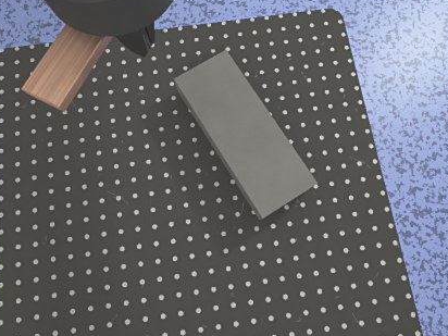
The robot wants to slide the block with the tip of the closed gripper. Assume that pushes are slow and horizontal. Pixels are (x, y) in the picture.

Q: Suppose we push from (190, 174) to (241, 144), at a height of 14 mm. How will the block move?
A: It slides, and turns counterclockwise by about 15° (seen from above).
